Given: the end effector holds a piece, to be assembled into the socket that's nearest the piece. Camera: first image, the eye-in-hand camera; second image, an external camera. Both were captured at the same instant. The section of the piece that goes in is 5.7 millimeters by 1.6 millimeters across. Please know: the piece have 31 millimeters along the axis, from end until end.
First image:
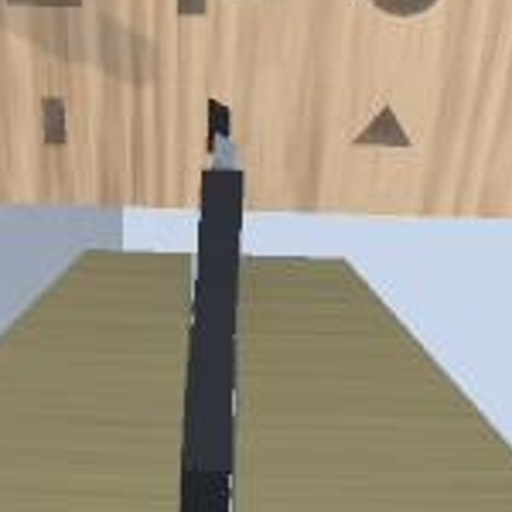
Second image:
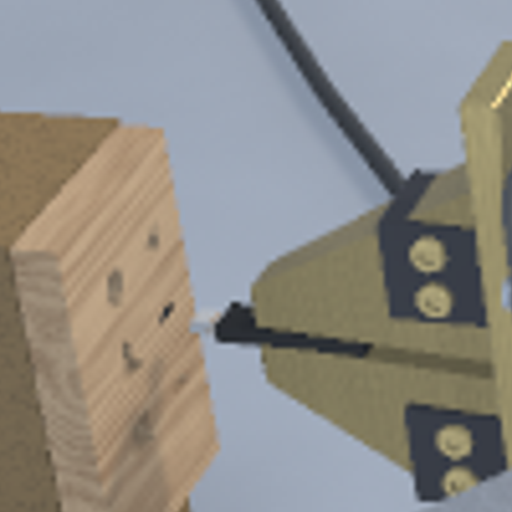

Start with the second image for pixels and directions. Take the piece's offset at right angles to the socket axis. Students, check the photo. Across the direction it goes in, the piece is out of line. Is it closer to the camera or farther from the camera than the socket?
Closer
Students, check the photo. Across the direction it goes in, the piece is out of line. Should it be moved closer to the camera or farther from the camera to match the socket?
Farther
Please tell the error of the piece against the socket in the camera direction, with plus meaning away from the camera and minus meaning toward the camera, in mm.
-2 mm
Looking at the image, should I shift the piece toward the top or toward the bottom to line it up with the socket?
Shift it toward the top of the image.
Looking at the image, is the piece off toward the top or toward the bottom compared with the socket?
It's off toward the bottom of the image.
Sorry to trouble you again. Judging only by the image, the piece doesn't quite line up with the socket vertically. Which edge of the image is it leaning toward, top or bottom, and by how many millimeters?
Bottom, 1 mm
